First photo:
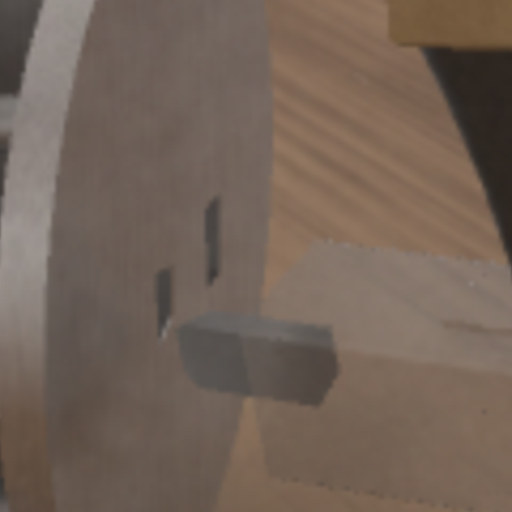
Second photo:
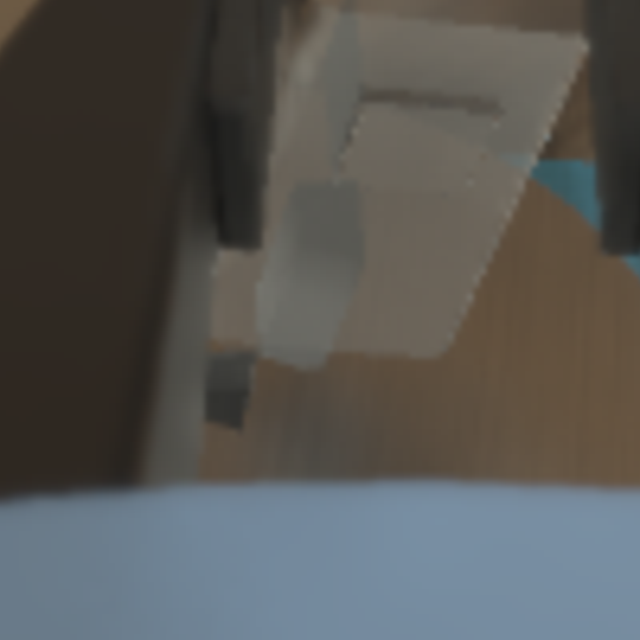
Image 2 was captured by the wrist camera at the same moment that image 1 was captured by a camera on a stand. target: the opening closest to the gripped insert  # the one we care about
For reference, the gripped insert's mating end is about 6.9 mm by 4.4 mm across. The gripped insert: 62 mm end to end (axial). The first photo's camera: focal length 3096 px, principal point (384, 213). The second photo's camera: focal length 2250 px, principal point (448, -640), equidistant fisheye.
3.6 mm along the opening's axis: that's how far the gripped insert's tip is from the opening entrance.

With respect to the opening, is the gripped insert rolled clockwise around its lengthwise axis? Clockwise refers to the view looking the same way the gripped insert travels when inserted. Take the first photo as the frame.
No
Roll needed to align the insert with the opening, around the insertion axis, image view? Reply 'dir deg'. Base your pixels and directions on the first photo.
cw 11.7
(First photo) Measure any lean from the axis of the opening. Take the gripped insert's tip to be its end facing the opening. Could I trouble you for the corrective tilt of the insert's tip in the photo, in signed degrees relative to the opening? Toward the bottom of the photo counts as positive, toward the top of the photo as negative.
+2.4°
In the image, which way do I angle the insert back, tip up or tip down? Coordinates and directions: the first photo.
Tip down
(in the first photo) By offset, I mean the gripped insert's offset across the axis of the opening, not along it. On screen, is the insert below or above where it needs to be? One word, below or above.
below
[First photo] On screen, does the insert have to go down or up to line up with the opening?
Up
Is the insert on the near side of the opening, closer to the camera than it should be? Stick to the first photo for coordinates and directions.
Yes
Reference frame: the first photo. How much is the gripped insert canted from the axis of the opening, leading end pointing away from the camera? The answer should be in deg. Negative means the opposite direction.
14.6
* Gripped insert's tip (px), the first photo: (188, 342)
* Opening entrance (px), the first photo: (164, 301)
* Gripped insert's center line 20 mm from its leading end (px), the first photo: (377, 370)
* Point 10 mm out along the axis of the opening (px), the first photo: (266, 311)
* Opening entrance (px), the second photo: (216, 385)
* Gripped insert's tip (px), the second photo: (282, 338)
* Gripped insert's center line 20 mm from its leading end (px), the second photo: (348, 166)
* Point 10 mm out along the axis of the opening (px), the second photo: (208, 293)
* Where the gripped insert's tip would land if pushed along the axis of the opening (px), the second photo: (284, 370)
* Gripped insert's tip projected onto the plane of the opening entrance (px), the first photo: (151, 338)
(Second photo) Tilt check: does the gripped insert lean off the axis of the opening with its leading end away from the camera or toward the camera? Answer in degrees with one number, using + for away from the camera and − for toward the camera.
6.6
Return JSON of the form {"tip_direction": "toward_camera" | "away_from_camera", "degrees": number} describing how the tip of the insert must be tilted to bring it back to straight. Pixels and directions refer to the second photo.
{"tip_direction": "toward_camera", "degrees": 6.6}
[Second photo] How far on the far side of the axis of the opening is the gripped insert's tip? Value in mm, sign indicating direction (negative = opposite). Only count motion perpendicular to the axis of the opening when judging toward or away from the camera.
1.0
